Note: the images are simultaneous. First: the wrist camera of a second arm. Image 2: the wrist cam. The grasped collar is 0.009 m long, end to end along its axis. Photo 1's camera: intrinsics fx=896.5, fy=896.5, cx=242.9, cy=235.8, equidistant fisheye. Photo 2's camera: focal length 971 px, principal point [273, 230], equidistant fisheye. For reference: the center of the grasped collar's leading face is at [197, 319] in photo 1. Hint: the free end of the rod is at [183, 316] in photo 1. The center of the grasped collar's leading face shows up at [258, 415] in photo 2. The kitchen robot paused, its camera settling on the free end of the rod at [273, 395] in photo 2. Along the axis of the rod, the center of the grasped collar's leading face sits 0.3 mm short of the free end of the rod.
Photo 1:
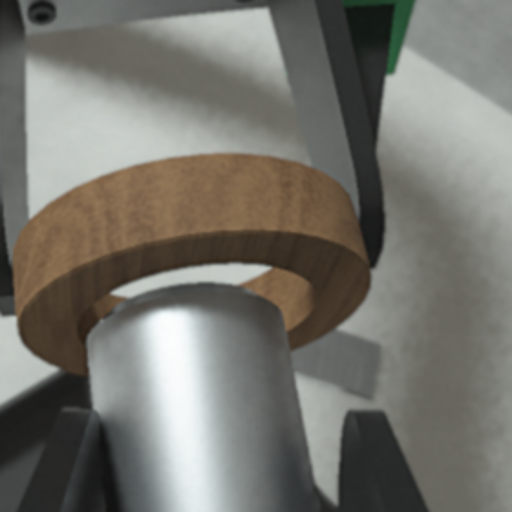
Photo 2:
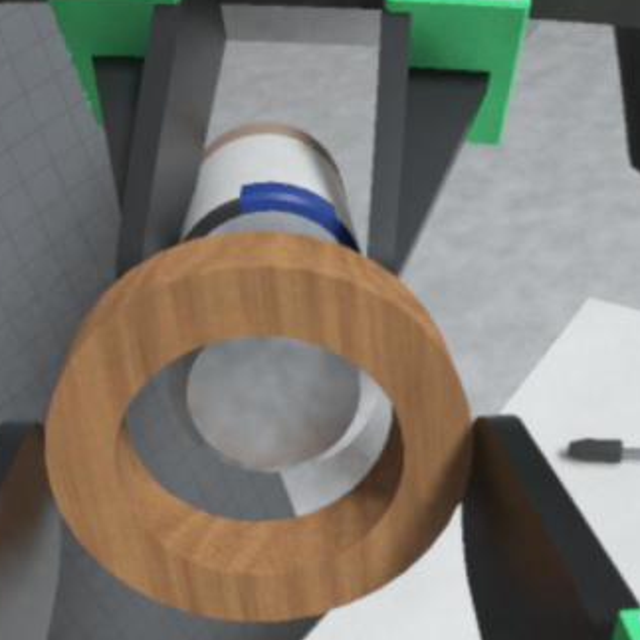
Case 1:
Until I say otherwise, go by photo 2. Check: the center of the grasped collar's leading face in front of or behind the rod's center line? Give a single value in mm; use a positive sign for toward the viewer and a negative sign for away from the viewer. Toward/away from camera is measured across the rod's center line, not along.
-2
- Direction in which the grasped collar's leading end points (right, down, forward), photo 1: [0.17, 0.88, -0.45]
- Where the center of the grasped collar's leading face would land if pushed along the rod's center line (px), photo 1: [197, 322]
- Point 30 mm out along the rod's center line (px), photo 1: [151, 90]
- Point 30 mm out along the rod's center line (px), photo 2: [283, 606]
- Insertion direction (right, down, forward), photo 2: [-0.02, -0.35, 0.94]
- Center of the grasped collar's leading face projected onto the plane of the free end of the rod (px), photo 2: [258, 414]
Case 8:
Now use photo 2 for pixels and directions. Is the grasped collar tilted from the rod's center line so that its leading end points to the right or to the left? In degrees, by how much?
0°
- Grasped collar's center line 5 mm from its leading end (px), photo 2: [259, 443]
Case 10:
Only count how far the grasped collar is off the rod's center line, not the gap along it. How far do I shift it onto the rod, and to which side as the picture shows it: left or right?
2 mm to the right
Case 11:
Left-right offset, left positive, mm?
2 mm
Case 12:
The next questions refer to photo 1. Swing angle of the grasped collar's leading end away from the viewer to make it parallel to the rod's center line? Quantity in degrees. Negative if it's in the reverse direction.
0
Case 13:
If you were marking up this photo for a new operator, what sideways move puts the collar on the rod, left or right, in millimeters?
Left, 1 mm
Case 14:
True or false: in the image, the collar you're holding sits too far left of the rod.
False
